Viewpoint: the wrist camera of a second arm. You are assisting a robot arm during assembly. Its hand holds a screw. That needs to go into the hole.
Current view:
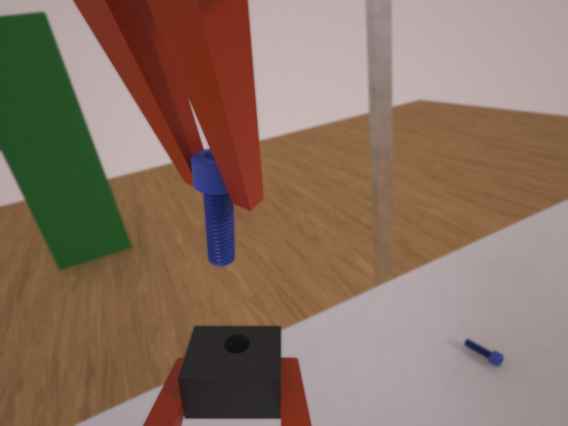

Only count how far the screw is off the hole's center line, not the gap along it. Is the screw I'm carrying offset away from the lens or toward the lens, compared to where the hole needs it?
It's offset toward the lens.
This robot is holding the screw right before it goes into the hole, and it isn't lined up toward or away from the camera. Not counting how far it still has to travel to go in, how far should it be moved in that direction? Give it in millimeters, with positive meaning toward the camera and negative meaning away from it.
-2.5 mm
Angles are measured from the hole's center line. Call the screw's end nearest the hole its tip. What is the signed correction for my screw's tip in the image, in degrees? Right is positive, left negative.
2°
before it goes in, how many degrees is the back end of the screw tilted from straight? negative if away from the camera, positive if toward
+5°
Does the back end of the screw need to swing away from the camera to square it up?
Yes
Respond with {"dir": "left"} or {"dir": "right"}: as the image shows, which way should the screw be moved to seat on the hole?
{"dir": "right"}
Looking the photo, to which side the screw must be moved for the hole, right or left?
Right
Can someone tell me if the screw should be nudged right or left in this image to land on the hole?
It should be nudged right.
